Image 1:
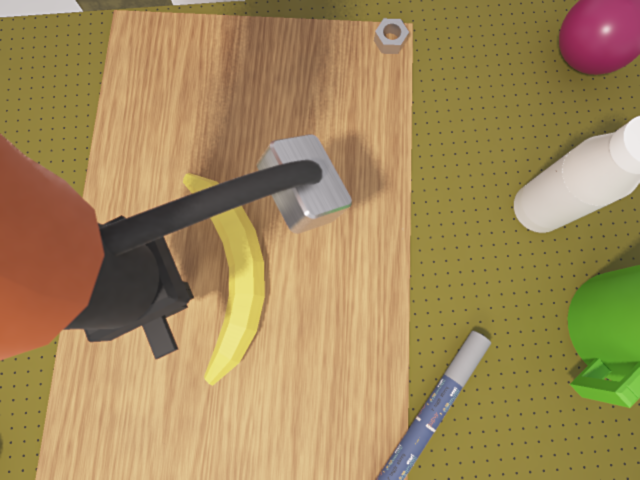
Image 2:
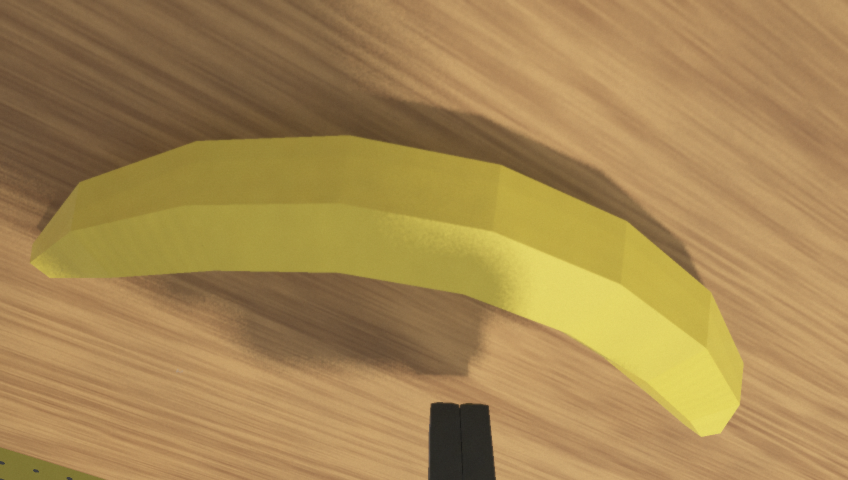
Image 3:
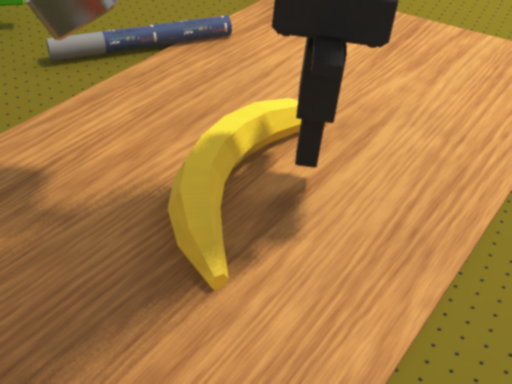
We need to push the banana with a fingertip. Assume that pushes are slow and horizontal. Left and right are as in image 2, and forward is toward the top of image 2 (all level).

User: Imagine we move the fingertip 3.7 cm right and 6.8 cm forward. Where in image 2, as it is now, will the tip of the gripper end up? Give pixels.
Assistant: [688, 151]

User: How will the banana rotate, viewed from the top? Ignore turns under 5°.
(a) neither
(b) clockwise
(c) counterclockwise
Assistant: c

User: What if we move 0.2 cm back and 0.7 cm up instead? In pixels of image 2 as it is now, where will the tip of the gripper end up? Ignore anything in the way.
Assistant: [458, 443]

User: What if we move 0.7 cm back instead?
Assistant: [456, 432]
